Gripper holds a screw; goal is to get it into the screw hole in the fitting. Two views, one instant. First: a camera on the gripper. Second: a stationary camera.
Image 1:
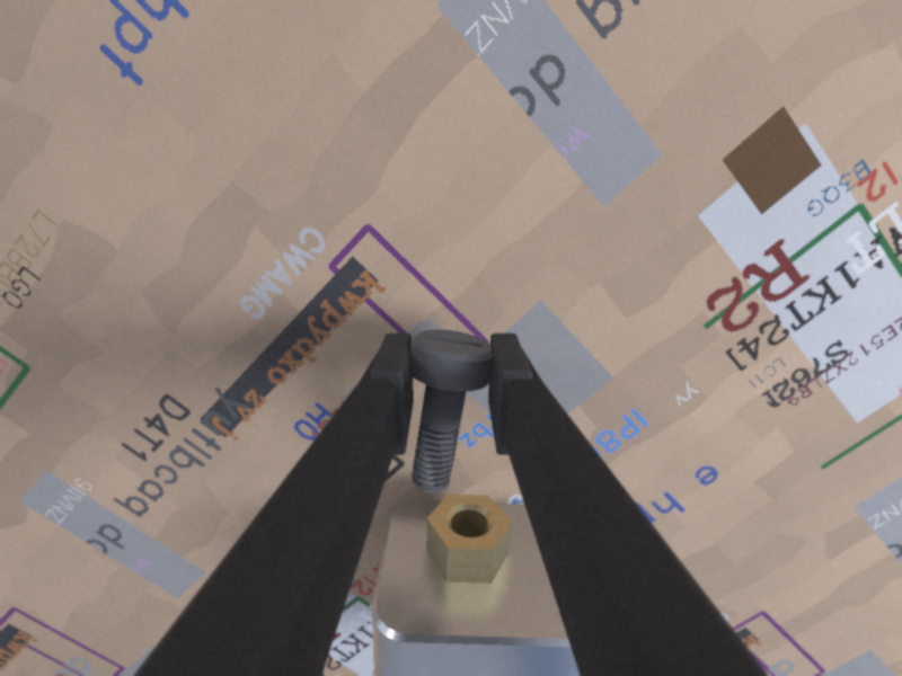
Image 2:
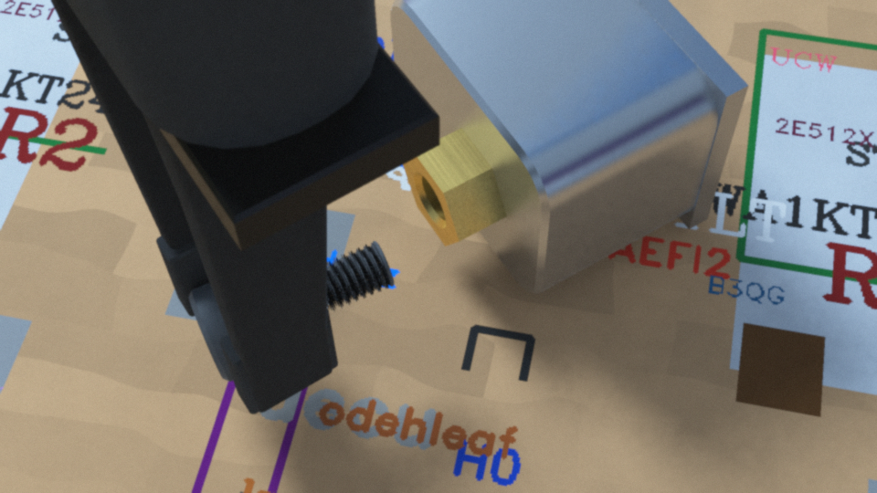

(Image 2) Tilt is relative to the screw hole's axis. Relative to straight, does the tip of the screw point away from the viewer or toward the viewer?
toward
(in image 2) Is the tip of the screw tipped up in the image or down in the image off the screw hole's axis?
down
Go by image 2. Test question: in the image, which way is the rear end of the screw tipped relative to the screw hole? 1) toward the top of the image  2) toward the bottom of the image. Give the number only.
1
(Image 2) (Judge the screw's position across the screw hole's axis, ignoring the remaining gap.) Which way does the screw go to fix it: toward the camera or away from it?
Away from the camera, 10.0 mm.
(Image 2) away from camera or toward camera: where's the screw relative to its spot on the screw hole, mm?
toward camera, 10.0 mm
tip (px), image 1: (430, 480)
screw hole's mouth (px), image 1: (469, 519)
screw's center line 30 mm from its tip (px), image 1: (449, 370)
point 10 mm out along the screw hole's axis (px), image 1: (471, 489)
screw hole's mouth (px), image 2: (429, 200)
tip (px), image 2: (385, 263)
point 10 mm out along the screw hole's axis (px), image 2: (387, 221)
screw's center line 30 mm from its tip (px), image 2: (241, 323)
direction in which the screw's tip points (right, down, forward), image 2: [0.91, -0.38, 0.16]
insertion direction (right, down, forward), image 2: [0.86, -0.45, 0.25]
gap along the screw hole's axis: 1.65 cm
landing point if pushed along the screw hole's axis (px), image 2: (457, 225)
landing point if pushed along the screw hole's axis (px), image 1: (428, 532)
